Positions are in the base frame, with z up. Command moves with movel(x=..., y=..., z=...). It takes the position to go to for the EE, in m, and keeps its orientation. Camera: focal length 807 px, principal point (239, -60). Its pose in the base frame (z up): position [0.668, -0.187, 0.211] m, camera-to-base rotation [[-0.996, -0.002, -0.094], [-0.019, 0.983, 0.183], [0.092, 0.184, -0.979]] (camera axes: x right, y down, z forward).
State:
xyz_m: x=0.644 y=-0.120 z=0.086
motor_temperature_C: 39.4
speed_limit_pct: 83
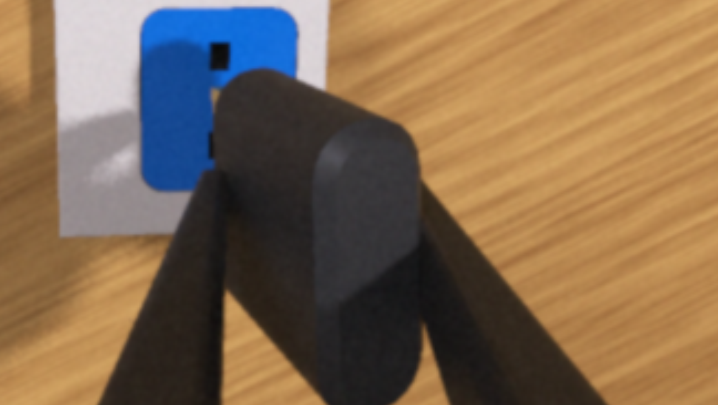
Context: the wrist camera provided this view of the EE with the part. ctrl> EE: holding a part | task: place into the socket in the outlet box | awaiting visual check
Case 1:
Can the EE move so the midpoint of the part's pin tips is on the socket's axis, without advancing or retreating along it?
movel(x=0.643, y=-0.120, z=0.086)

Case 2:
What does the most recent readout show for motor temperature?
39.4 C
